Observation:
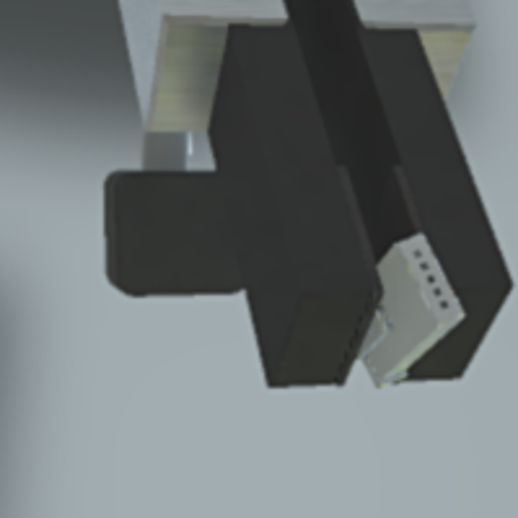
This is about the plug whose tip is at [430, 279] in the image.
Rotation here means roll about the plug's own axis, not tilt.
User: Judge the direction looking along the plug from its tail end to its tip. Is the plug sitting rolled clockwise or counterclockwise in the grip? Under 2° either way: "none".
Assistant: Clockwise
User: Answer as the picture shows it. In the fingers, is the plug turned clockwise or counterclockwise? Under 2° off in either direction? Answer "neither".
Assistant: Counterclockwise
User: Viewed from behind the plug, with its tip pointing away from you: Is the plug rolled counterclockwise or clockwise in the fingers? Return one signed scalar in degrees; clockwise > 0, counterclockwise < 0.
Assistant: 19
